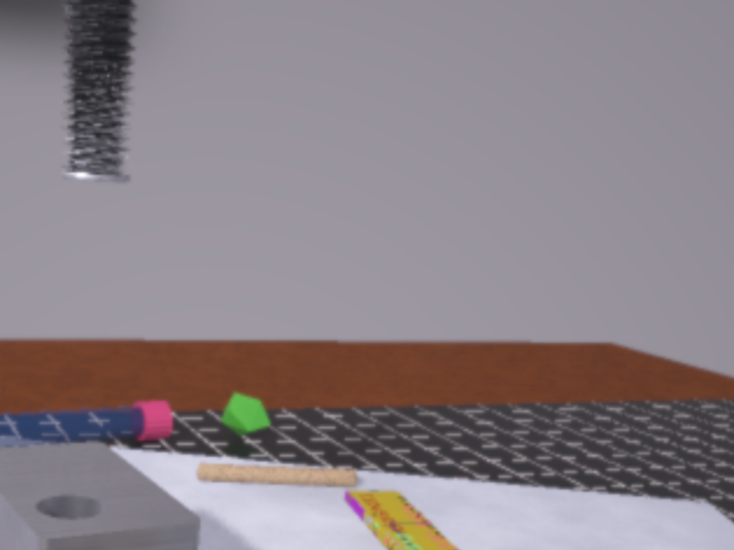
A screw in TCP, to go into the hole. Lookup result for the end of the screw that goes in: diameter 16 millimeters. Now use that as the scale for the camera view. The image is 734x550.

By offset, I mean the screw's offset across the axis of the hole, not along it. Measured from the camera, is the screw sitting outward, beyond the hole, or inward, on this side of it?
Outward
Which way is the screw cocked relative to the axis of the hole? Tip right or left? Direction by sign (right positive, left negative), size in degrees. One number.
0.1
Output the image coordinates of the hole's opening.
[70, 506]
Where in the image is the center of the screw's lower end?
[95, 180]
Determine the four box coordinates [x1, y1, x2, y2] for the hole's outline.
[36, 495, 104, 519]
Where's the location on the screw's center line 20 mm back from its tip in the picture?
[98, 80]
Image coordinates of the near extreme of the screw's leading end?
[96, 181]
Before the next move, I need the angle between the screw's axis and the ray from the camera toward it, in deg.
88.0
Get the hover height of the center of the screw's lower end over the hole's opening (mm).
73.7
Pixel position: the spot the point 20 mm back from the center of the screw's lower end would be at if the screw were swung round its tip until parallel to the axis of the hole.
[98, 80]
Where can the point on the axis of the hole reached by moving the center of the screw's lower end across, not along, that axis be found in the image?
[76, 180]
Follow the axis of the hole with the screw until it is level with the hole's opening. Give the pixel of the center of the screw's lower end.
[87, 491]
